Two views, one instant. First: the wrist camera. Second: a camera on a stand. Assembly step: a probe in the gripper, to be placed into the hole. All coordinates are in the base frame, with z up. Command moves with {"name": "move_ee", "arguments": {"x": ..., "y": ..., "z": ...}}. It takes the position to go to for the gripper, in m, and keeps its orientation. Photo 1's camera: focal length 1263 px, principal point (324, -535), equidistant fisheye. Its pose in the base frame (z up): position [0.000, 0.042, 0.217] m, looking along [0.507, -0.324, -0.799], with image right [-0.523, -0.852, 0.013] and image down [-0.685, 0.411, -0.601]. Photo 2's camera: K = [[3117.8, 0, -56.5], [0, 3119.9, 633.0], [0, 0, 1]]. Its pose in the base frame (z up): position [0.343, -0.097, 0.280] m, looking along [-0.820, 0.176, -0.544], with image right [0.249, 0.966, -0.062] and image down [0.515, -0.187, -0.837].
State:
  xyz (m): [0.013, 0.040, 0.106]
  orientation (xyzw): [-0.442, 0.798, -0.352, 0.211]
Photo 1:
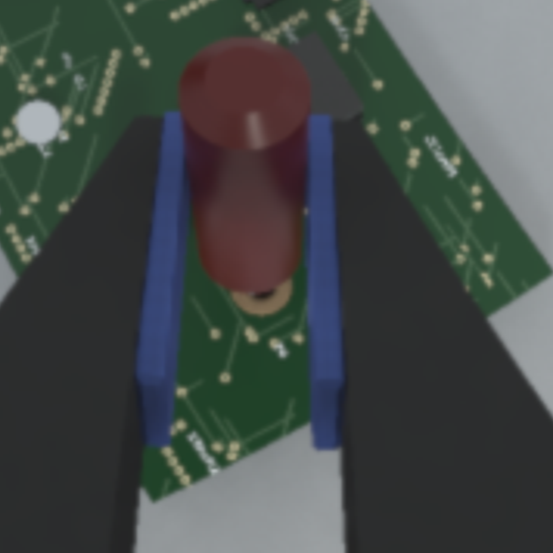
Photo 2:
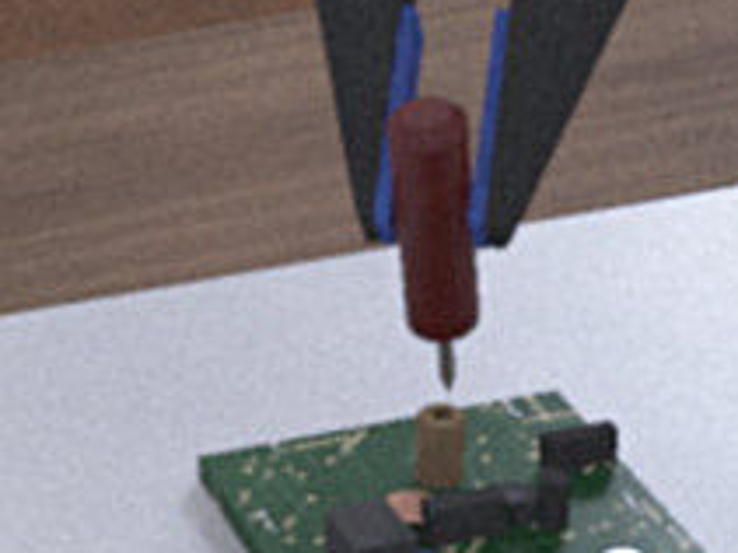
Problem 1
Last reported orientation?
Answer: [-0.442, 0.798, -0.352, 0.211]
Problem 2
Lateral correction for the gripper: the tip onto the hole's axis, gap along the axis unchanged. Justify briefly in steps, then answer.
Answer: Now at [0.013, 0.040, 0.106]
Move by [0.000, -0.001, 0.000]
x: 0.013 + 0.000 = 0.013
y: 0.040 - 0.001 = 0.039
z: 0.106 + 0.000 = 0.106
Answer: {"name": "move_ee", "arguments": {"x": 0.013, "y": 0.039, "z": 0.106}}
